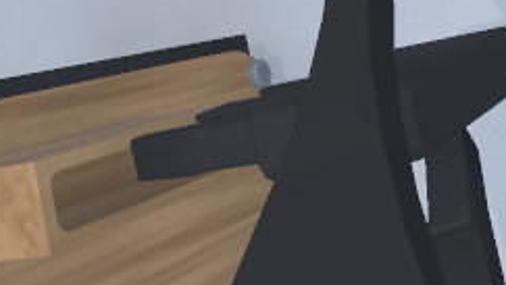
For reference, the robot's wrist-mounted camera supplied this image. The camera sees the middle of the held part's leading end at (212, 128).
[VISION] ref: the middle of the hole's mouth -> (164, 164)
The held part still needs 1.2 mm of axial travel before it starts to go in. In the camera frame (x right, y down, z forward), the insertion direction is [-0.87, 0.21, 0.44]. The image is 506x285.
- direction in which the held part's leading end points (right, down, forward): [-0.87, 0.22, 0.45]
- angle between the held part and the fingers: 74°
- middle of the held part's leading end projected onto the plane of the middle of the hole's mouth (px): (205, 129)

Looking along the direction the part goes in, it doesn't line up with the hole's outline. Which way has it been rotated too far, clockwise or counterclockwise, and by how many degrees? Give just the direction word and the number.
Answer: counterclockwise 3

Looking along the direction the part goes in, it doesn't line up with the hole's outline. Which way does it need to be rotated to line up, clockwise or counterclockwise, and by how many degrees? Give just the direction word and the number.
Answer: clockwise 3

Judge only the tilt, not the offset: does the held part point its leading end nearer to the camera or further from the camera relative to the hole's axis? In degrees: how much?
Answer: 0°

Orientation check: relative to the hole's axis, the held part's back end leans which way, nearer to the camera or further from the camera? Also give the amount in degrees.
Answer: 0°

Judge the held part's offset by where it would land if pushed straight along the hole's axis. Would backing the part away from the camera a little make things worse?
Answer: Yes

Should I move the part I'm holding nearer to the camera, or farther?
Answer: I should move it nearer.

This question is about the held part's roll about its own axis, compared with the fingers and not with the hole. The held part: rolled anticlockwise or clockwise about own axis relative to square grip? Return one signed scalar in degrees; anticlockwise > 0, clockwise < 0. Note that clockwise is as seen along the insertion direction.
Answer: -31
